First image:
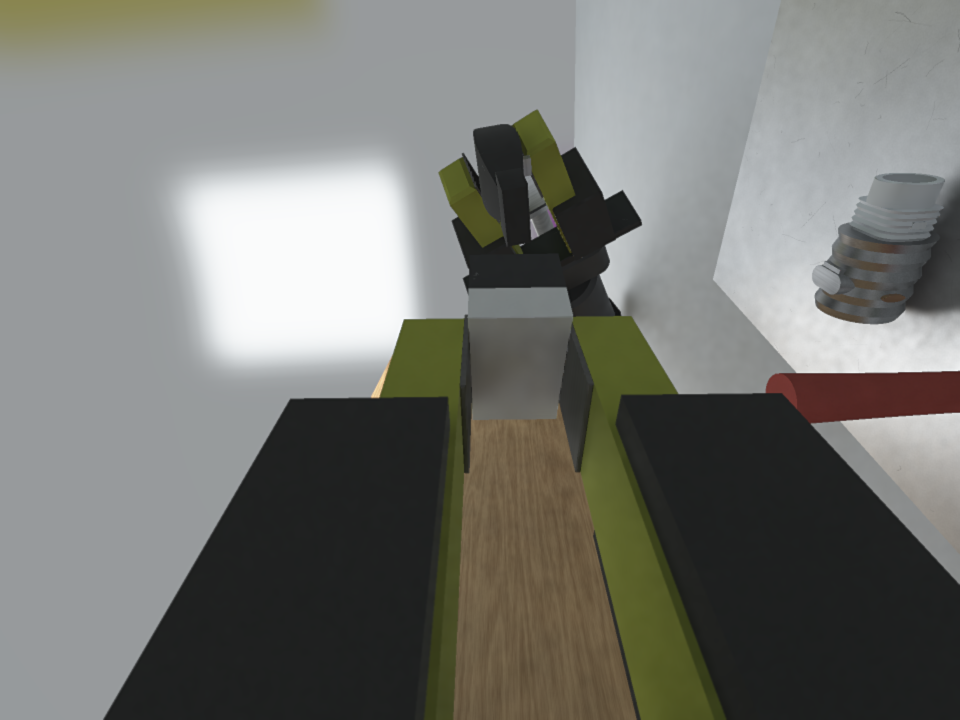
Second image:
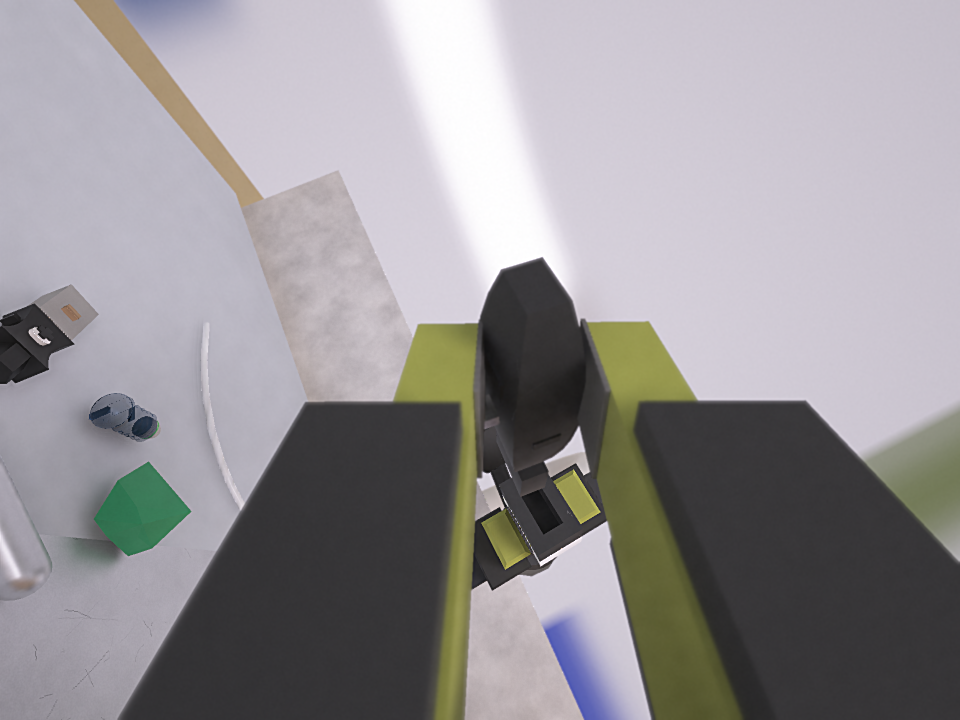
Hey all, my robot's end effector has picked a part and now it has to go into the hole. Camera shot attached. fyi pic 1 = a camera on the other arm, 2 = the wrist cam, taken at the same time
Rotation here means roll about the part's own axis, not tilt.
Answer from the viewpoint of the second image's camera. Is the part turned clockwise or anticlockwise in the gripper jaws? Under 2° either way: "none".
Anticlockwise
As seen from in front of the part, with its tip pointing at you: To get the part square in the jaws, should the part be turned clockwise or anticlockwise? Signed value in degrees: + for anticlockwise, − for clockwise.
21.7
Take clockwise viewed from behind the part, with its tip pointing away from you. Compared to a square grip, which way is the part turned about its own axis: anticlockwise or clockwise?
Anticlockwise
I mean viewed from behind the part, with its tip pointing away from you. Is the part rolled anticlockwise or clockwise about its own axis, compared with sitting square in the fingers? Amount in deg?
Anticlockwise, 21.7°
